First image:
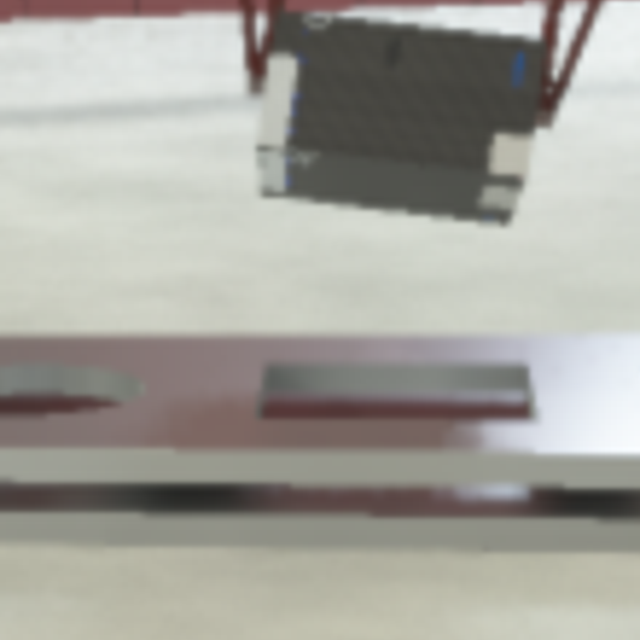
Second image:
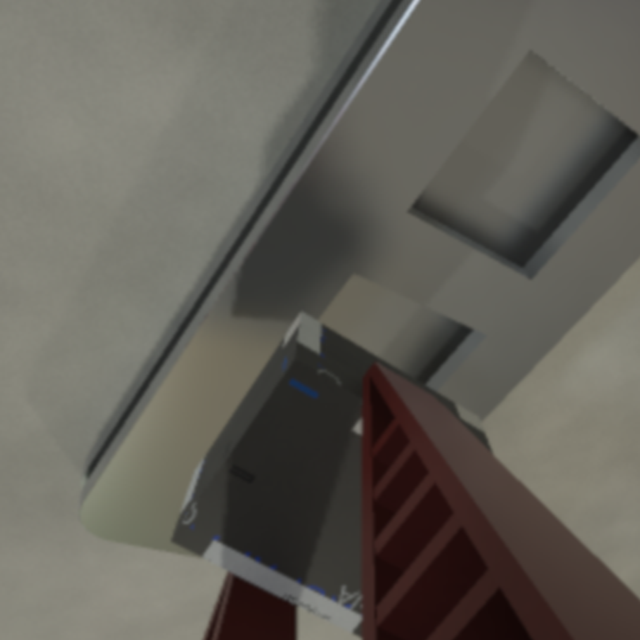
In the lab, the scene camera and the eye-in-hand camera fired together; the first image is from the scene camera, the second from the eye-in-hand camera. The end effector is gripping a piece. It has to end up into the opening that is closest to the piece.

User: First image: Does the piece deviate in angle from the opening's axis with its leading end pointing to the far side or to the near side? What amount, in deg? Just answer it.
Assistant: 20° to the near side
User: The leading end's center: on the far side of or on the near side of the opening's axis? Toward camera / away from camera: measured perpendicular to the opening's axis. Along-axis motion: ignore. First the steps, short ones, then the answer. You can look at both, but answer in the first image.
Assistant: The first image: leading end at (386, 187), opening at (395, 390)
The second image: leading end at (334, 444), opening at (373, 368)
Let g be the gap along the axis, d the offset away from the first image's camera, and s the offset to the right in the first image
s ≈ -1.9 mm
In the first image it looks 32.9 mm out along the axis: 0.98 g + 0.21 d = 32.9
In the second image it looks 11.5 mm out along the axis: 0.7 g - 0.56 d - 0.44 s = 11.5
Solving: g = 29.7 mm, d = 18.1 mm
Answer: Far side
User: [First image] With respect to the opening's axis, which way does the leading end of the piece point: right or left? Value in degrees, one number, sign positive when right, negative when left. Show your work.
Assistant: Leading end at (386, 187)
20 mm back along its center line: (404, 66)
If it were straight, that would be at (388, 62)
The difference has a component of 16.4 px right
At about 6.38 px/mm, that's 16.4 / 6.38 = 2.6 mm
Its rear end leans asin(2.6 / 20) = 7° that way, so its leading end points left
Answer: -7
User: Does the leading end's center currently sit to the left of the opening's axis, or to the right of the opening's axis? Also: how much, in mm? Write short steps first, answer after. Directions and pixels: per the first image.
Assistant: Leading end at (386, 187), opening at (395, 390)
Gap along the axis ≈ 29.6 mm
Pushed straight in, it lands at (383, 366)
Its miss has a component of 11.8 px left
Scale that way ≈ 6.36 px/mm
Offset = 11.8 / 6.36 = 1.9 mm
Answer: 1.9 mm left
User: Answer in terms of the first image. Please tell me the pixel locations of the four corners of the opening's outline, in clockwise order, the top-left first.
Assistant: (265, 362), (527, 363), (539, 420), (254, 419)
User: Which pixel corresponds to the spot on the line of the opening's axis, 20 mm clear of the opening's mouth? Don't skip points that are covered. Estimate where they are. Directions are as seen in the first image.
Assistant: (397, 265)
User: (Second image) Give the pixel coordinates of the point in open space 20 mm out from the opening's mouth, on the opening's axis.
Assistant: (395, 427)
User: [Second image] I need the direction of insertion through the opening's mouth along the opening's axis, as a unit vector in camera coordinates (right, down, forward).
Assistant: [-0.21, -0.58, 0.79]
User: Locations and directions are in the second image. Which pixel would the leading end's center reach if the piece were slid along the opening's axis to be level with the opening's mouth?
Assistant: (308, 350)
